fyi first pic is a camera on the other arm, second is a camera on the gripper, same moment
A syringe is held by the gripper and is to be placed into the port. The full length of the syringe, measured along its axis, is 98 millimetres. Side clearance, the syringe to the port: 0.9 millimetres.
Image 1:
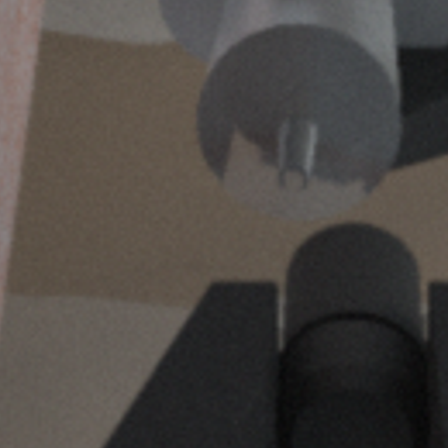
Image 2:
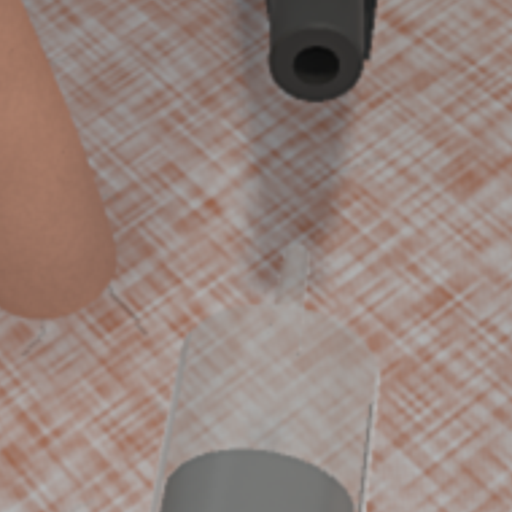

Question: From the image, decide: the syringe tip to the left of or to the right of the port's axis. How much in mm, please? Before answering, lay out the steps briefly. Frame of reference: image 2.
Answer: Tip at (297,253), port at (316,65)
Gap along the axis ≈ 23.9 mm
Pushed straight in, it lands at (299,104)
Its miss has a component of 16.6 px to the left
Scale that way ≈ 8.38 px/mm
Offset = 16.6 / 8.38 = 2.0 mm
=> 2.0 mm left
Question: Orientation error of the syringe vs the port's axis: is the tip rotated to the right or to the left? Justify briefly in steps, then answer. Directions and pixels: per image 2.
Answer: Tip at (297,253)
30 mm back along its center line: (264,471)
If it were straight, that would be at (293,473)
The difference has a component of 29.3 px to the left
At about 9.78 px/mm, that's 29.3 / 9.78 = 3.0 mm
Its rear end leans asin(3.0 / 30) = 6° that way, so its tip points to the right
=> right
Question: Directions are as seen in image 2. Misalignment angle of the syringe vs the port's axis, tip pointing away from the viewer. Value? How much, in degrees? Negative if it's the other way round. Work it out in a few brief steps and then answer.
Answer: Tip at (297,253)
30 mm back along its center line: (264,471)
If it were straight, that would be at (293,473)
The difference has a component of 0.9 px toward the viewer
At about 5.57 px/mm, that's 0.9 / 5.57 = 0.2 mm
Its rear end leans asin(0.2 / 30) = 0° that way
=> 0
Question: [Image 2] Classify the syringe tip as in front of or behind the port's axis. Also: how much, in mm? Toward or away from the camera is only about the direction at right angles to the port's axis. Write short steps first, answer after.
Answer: Image 2: tip at (297,253), port at (316,65)
Image 1: tip at (293,178), port at (352,281)
Let g be the gap along the axis, d the offset away from image 2's camera, and s the offset to the right in image 2
s ≈ -2.0 mm
In image 2 it looks 19.5 mm out along the axis: 0.64 g + 0.77 d + 0.01 s = 19.5
In image 1 it looks -5.7 mm across the axis (right is positive): -1.0 d + 0.05 s = -5.7
Solving: g = 23.8 mm, d = 5.6 mm
=> 5.6 mm behind
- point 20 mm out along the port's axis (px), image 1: (353,179)
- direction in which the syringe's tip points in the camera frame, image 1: [-0.01, 0.42, -0.91]
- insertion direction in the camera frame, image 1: [-0.01, 0.50, -0.86]
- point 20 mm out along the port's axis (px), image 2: (315,190)
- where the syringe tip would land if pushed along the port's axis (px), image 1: (284,298)
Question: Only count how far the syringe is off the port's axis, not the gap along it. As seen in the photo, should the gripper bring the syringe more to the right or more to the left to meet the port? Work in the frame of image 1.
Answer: It should bring it more to the right.
